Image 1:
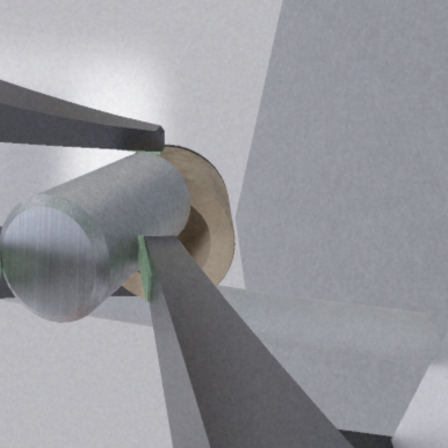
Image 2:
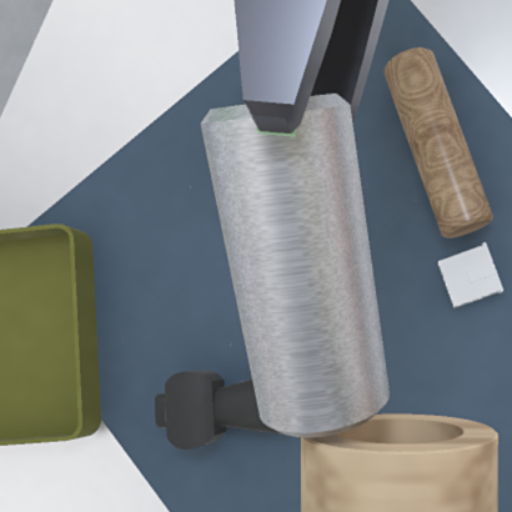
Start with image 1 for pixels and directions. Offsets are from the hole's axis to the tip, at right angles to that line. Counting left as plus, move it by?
-6.0 mm

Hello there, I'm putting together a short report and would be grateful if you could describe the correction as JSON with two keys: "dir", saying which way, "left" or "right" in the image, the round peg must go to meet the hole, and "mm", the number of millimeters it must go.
{"dir": "right", "mm": 6.0}

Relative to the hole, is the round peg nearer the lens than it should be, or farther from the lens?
Nearer

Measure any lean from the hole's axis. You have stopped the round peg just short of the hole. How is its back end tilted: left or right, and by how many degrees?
Left, 17°

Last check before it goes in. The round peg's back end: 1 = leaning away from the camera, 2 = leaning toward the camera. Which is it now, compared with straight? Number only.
2

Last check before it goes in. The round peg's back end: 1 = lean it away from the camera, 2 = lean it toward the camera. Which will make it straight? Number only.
1

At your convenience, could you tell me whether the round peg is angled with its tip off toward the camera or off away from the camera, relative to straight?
Away
